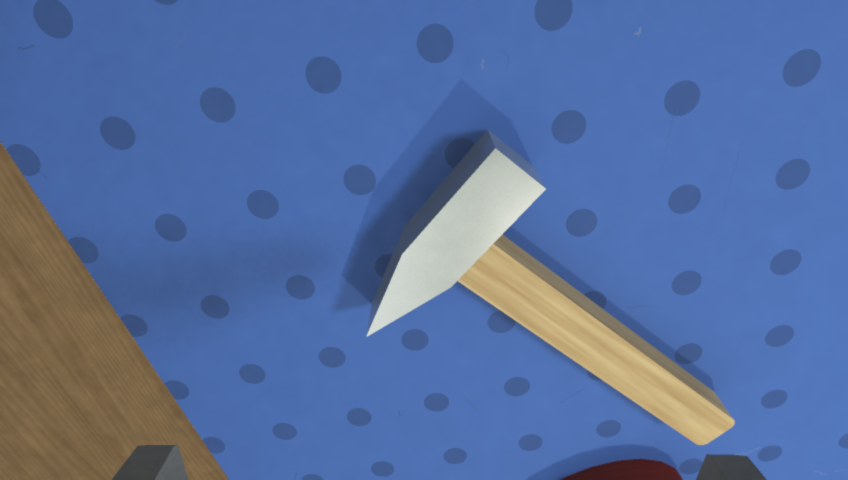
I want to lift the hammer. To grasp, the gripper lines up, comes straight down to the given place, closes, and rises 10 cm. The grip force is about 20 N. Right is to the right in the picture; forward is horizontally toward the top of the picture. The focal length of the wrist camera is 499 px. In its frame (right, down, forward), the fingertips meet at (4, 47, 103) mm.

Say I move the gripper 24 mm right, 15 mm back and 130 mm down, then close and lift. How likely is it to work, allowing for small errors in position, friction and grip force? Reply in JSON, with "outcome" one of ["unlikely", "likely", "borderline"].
{"outcome": "likely"}

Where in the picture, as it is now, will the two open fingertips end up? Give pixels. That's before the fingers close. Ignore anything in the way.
(368, 235) and (603, 240)

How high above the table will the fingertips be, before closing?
6 mm

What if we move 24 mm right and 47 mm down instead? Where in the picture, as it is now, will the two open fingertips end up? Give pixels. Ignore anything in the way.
(335, 323) and (702, 330)

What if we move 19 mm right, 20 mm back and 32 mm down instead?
(316, 413) and (692, 419)

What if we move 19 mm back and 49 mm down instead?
(265, 367) and (606, 374)

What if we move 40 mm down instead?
(245, 339) and (629, 346)
